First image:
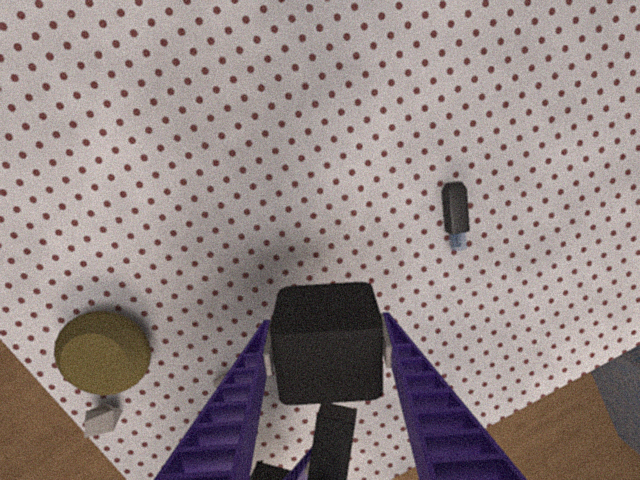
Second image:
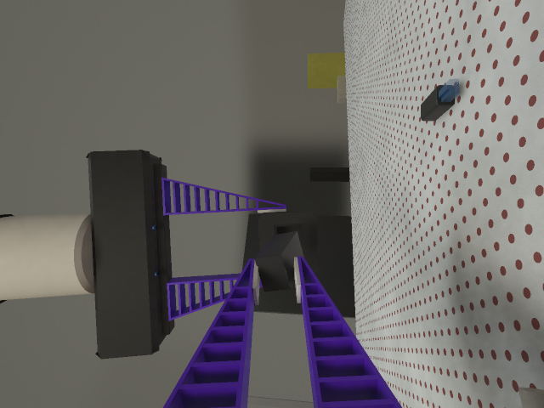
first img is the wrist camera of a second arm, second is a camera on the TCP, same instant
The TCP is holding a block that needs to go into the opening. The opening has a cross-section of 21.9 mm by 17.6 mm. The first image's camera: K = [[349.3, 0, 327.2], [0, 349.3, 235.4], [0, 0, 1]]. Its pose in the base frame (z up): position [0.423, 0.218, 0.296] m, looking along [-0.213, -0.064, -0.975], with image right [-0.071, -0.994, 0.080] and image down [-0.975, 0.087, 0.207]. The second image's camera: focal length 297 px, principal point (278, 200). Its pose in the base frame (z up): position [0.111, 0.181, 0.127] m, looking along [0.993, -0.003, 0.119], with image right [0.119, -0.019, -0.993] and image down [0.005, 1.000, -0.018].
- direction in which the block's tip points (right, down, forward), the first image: [0.14, -0.99, -0.04]
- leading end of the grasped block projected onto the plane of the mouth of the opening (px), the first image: (334, 369)
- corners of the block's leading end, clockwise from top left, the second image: (274, 234), (297, 230), (304, 259), (282, 263)
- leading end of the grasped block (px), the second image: (289, 247)
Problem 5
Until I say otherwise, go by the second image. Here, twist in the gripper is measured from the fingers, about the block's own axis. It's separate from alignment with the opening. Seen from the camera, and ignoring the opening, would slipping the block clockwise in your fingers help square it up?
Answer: Yes
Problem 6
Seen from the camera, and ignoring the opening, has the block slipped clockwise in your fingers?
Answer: No
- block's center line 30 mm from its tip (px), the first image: (329, 468)
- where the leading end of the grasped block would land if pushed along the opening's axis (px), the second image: (288, 241)
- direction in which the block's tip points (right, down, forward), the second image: [0.27, -0.22, 0.94]
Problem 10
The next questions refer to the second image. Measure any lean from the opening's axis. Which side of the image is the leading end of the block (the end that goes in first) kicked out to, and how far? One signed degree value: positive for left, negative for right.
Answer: -16°
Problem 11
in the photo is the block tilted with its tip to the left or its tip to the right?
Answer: right
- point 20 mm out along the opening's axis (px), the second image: (290, 245)
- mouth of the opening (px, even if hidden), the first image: (334, 369)
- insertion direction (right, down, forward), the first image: [-0.06, -0.94, -0.32]
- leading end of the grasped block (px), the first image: (337, 411)
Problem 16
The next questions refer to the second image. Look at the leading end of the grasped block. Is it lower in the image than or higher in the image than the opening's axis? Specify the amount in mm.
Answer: 0.0 mm
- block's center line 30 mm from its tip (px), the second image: (276, 267)
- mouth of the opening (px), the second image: (289, 241)
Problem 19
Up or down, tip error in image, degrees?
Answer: Up 13°
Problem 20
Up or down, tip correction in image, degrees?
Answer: Down 13°
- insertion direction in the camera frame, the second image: [0.00, 0.00, 1.00]
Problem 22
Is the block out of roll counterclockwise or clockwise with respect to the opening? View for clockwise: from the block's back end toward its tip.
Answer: counterclockwise
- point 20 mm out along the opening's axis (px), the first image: (336, 401)
